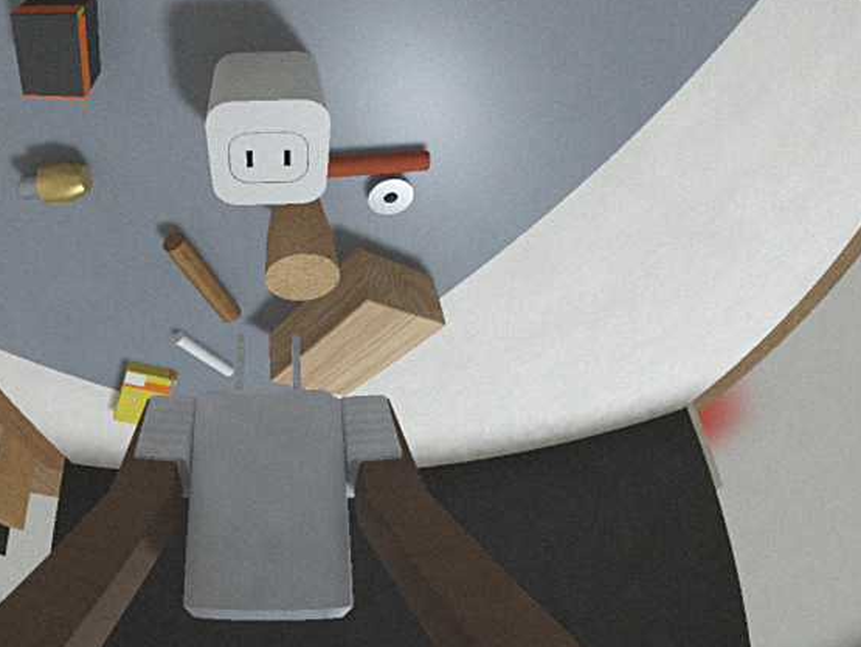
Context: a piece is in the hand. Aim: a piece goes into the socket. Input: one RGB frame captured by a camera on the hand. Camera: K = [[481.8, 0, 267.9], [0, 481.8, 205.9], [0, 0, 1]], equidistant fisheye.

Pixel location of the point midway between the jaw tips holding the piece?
(268, 419)
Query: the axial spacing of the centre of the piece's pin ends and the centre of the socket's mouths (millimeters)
69.2 mm
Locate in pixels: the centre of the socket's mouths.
(268, 158)
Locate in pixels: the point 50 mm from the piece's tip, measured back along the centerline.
(268, 556)
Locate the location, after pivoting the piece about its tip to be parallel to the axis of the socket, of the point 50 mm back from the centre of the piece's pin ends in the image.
(271, 555)
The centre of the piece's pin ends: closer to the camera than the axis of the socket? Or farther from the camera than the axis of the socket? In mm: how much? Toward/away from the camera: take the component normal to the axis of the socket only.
farther, 0.1 mm
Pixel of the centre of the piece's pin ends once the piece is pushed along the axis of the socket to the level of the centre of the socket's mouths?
(265, 158)
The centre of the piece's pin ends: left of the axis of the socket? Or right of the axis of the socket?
left
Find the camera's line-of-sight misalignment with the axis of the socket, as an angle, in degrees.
37 deg
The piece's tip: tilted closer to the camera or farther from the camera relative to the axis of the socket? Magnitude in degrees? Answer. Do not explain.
closer, 1 deg
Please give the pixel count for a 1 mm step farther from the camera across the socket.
2.4
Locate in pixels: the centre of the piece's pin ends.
(268, 339)
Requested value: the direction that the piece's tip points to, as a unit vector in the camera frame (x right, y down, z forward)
[0.00, -0.70, 0.72]
